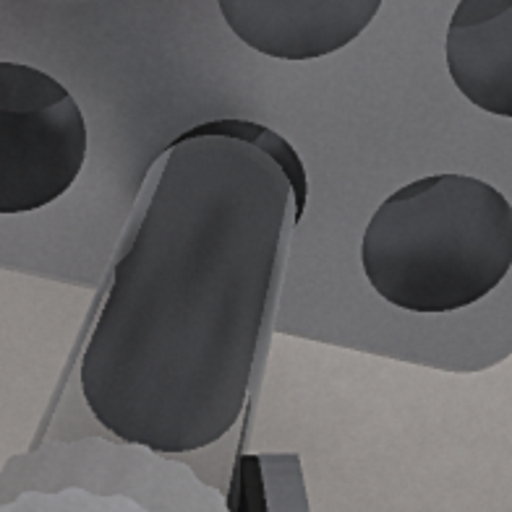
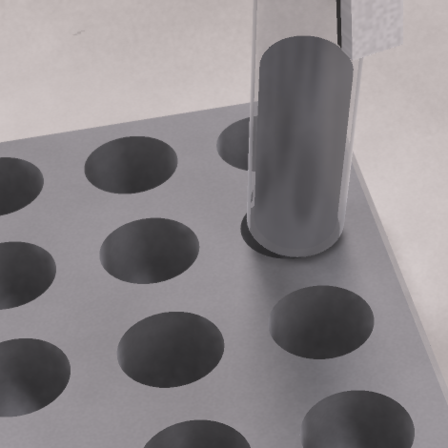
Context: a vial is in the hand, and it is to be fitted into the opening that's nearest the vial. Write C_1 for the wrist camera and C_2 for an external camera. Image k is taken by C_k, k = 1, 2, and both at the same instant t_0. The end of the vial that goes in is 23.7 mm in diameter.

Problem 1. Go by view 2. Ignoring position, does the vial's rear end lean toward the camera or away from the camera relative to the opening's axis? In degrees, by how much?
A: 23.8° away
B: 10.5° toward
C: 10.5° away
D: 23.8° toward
B
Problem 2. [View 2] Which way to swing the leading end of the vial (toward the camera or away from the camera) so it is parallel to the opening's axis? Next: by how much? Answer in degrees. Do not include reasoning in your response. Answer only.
toward, 10.5°
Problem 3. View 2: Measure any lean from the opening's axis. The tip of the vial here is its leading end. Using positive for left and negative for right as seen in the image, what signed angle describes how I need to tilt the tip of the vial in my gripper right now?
-4.8°
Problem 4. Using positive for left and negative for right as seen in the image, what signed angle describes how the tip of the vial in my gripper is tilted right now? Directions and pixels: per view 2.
4.8°
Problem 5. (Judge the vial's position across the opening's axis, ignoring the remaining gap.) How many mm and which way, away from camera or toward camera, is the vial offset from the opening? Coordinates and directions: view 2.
1.0 mm toward the camera.
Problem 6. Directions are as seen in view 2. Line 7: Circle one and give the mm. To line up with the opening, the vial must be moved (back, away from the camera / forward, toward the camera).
Back, away from the camera, 1.0 mm
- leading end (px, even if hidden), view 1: (217, 205)
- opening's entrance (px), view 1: (227, 193)
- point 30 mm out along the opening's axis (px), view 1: (244, 288)
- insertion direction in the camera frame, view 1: [0.00, -0.52, 0.85]
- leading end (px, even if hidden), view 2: (295, 221)
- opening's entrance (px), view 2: (289, 226)
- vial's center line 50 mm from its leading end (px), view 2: (306, 72)
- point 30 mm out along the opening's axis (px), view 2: (283, 126)
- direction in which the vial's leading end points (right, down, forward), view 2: [-0.06, 0.57, 0.82]
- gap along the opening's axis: 2.3 mm
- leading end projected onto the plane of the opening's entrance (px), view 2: (295, 228)
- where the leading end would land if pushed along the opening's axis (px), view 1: (216, 198)
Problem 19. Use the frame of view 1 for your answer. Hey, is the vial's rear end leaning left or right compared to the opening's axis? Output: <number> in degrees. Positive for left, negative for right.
11.4
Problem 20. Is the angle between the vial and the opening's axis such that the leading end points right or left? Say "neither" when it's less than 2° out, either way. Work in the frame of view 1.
right
